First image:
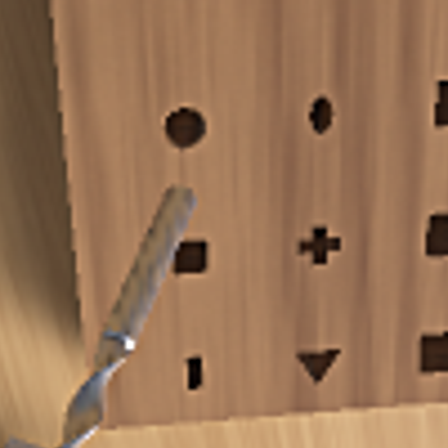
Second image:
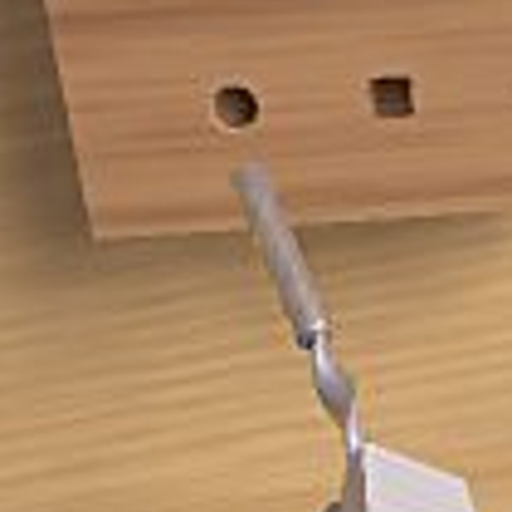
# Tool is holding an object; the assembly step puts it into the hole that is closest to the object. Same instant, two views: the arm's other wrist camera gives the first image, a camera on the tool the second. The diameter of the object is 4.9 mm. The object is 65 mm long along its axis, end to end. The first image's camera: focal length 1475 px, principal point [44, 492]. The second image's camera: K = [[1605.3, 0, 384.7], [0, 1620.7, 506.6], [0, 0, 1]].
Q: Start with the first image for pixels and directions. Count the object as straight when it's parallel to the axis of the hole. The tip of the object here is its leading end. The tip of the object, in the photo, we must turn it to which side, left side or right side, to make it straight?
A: left
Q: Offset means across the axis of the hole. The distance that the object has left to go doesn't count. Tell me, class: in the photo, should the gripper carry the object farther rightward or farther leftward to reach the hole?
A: It should carry it farther rightward.
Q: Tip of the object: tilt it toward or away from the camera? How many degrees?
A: Away, 17°
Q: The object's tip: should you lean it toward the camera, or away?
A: away
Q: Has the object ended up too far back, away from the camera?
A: Yes
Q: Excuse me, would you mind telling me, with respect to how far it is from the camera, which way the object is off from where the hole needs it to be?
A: Too far from the camera
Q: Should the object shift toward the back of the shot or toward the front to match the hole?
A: Toward the front
